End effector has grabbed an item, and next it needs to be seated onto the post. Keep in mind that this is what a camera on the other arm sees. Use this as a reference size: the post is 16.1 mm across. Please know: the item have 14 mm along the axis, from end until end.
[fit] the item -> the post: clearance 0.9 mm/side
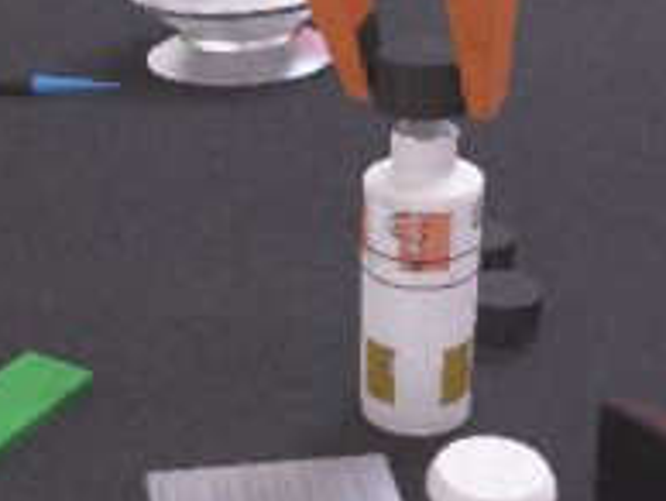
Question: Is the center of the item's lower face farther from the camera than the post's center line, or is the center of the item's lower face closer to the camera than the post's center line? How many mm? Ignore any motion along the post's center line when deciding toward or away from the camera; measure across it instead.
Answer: Can't tell exactly from this view: somewhere between 2 mm closer and 9 mm farther. I'd look again from closer, or from another side.
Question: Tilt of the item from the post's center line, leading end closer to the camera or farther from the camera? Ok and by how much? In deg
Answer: Closer, 1°
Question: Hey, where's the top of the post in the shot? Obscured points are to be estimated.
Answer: [424, 129]
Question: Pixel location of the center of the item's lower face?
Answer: [424, 105]
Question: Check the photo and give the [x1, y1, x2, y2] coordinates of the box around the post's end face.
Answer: [392, 117, 457, 140]
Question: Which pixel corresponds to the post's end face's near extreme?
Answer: [424, 140]
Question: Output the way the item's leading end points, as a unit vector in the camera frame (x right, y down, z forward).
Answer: [0.08, 0.88, 0.47]
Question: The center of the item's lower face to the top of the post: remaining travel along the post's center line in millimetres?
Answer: 6 mm
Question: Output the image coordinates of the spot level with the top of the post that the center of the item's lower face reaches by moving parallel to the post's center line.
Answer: [423, 128]
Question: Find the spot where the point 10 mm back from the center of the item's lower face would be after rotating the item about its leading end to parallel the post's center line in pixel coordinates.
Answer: [425, 67]
